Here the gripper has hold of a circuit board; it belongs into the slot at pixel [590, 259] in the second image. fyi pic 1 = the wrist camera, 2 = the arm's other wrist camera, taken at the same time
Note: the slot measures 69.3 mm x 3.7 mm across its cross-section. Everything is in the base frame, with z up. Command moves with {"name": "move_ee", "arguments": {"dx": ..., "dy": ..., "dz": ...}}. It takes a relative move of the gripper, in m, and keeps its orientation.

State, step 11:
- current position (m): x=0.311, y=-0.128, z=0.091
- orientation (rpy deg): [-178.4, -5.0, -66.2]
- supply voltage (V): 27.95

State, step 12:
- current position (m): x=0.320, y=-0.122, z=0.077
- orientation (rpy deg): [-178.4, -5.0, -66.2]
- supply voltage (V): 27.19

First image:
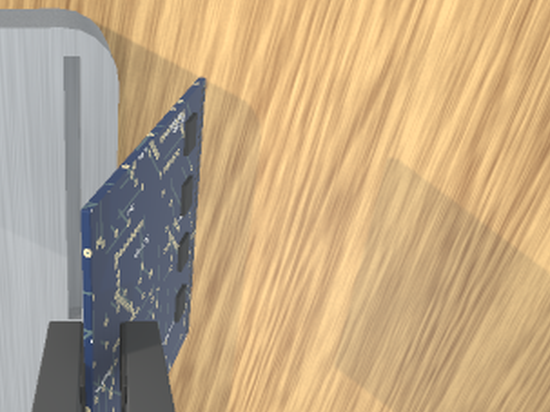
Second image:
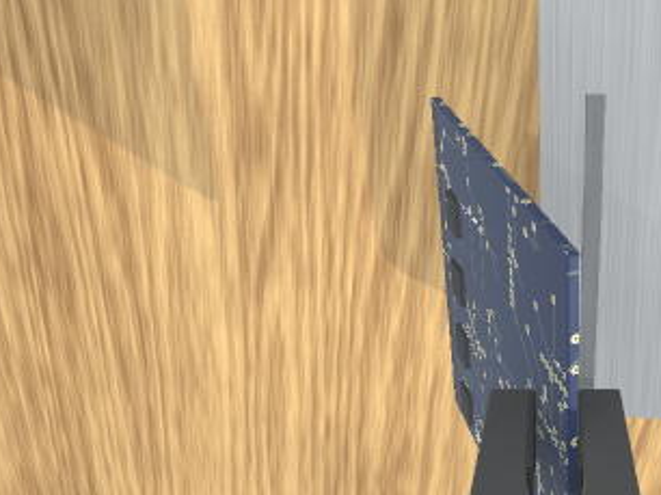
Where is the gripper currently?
x=0.320, y=-0.122, z=0.077
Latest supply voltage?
27.19 V
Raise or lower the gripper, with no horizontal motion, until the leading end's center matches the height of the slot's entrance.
{"name": "move_ee", "arguments": {"dx": 0.000, "dy": 0.000, "dz": -0.007}}
